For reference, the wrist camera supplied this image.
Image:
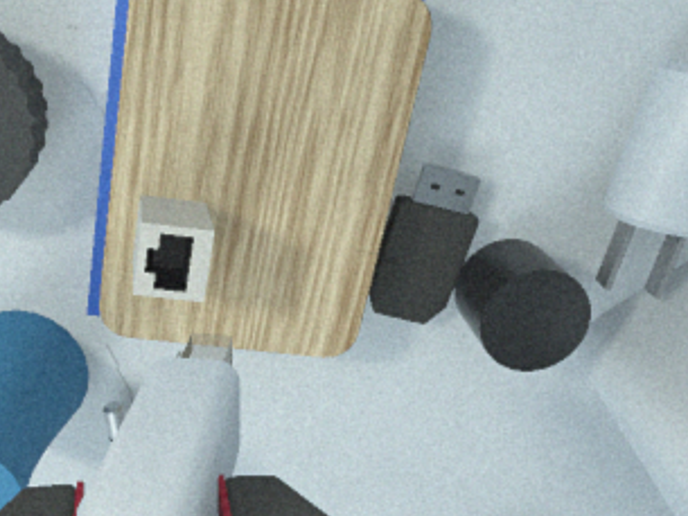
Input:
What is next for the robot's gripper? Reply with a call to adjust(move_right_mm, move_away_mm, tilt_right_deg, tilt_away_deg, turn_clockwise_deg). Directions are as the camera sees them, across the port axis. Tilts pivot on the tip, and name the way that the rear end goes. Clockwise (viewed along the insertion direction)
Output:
adjust(-3.8, -3.5, 15, 1, 9)
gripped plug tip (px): (212, 365)
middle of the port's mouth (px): (173, 263)
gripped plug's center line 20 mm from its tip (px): (189, 426)
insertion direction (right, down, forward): [-0.07, -0.46, 0.89]
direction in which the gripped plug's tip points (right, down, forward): [0.19, -0.48, 0.86]
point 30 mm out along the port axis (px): (181, 318)
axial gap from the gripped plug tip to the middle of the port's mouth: 43.8 mm
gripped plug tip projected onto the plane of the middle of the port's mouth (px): (194, 276)
